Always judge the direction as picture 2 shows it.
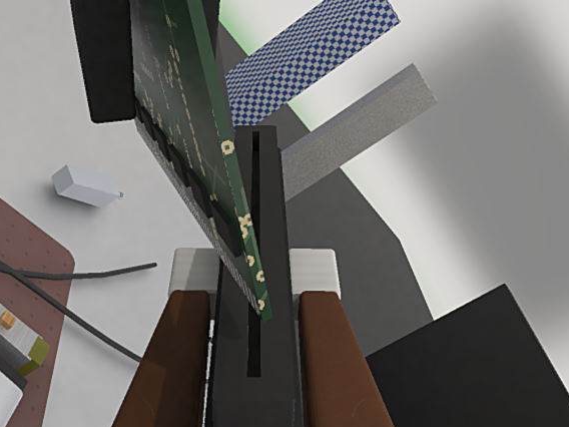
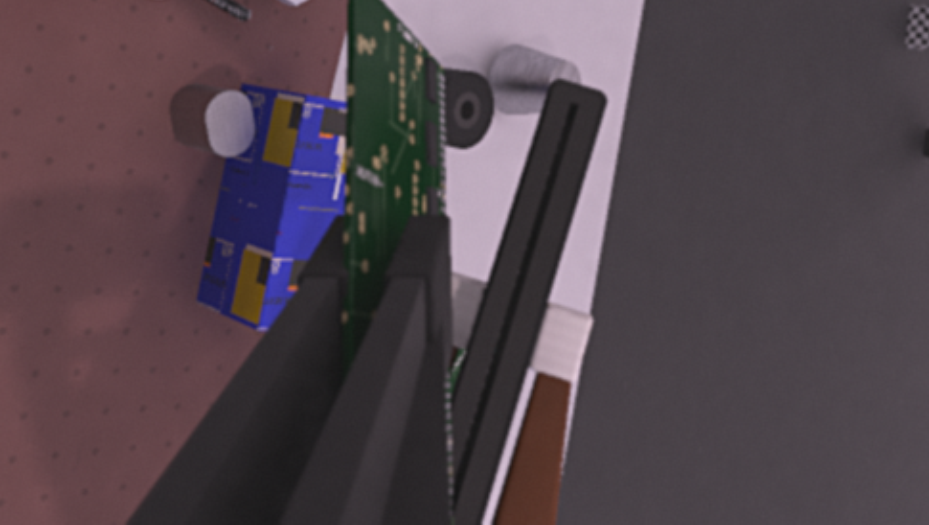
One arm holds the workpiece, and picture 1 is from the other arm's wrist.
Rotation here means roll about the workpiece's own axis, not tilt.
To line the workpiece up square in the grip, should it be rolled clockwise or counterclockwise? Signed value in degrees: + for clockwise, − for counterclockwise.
3
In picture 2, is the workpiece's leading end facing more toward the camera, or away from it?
Away
